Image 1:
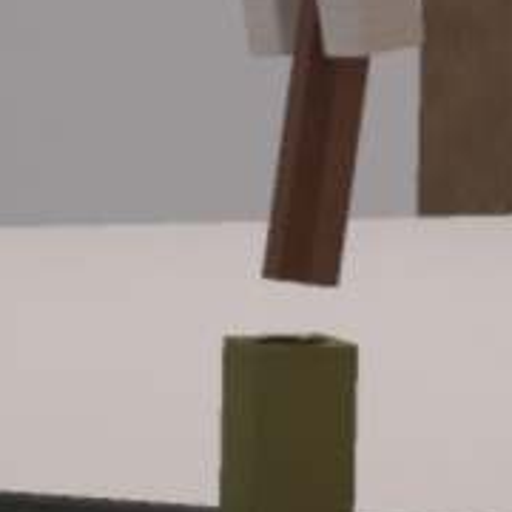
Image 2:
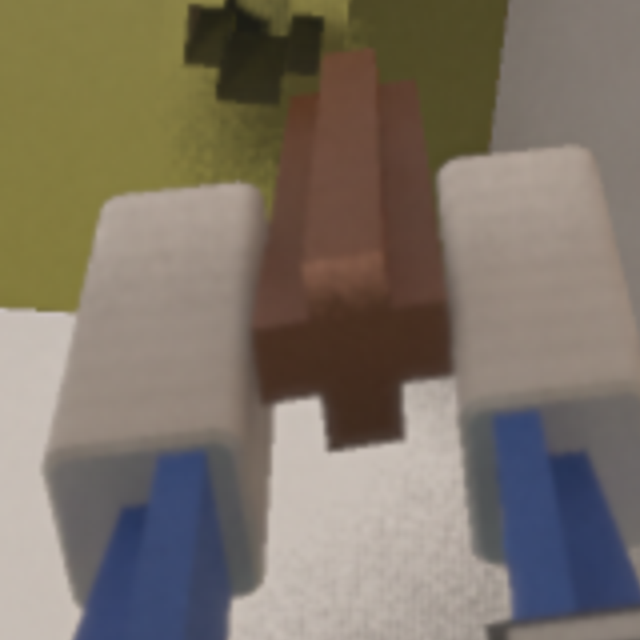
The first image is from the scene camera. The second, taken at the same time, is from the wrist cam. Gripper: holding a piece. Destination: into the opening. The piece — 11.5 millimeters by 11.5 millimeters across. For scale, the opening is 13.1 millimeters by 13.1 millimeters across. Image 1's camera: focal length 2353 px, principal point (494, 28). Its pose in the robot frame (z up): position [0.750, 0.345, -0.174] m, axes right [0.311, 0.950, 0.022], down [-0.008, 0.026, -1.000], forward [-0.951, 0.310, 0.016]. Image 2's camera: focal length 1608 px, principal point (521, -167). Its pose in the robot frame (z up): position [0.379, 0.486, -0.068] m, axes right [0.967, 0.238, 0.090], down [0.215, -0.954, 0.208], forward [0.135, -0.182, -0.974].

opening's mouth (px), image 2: (253, 40)
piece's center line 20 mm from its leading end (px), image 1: (317, 155)
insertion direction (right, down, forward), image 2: [-0.09, -0.21, 0.97]

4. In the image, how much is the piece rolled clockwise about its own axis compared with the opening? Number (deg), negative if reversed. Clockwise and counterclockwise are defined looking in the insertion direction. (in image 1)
-13.1
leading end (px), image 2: (356, 112)
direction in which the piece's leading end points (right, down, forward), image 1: [-0.13, 0.99, -0.07]
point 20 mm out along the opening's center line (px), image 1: (292, 216)

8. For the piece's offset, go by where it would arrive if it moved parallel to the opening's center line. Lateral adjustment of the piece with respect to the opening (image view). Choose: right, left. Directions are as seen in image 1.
Left

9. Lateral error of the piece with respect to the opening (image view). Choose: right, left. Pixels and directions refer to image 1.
Right
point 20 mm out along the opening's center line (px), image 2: (236, 118)

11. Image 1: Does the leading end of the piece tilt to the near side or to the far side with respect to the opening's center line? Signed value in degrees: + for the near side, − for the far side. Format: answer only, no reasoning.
+2.8
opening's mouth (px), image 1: (290, 340)
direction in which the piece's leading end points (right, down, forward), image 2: [-0.10, -0.08, 0.99]
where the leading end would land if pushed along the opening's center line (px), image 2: (357, 72)

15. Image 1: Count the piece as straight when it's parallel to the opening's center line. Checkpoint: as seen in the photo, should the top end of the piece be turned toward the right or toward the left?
left

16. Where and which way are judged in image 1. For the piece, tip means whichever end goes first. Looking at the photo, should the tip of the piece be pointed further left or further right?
It should be pointed further right.
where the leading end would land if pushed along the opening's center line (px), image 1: (298, 348)

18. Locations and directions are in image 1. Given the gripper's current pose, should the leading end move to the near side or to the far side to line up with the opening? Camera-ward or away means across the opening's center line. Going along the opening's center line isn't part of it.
far side

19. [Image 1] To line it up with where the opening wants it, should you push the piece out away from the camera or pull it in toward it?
Push out
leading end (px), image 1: (299, 282)

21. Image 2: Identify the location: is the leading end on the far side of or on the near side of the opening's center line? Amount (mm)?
2.2 mm to the far side
